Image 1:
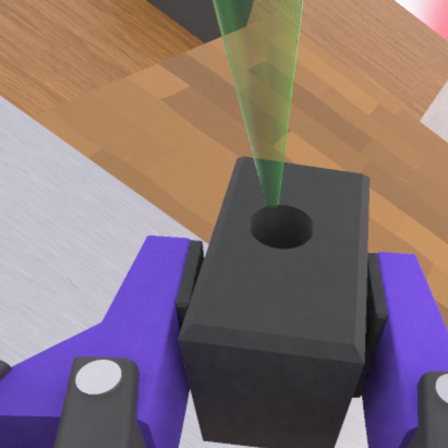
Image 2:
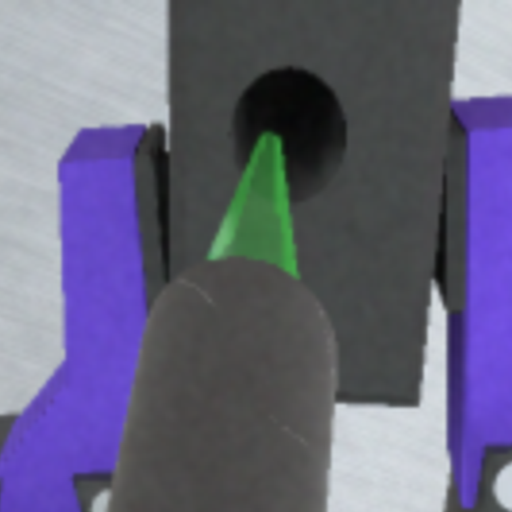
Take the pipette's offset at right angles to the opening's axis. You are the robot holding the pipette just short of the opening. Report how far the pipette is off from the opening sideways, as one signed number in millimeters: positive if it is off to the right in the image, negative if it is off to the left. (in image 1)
-2 mm
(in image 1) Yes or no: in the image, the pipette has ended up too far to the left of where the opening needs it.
Yes
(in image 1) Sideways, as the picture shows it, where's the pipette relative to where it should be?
Too far left
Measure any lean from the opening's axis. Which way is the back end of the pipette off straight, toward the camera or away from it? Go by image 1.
Toward the camera, by 10°.
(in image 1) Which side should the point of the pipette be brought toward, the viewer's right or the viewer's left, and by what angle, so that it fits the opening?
The viewer's left, 4°
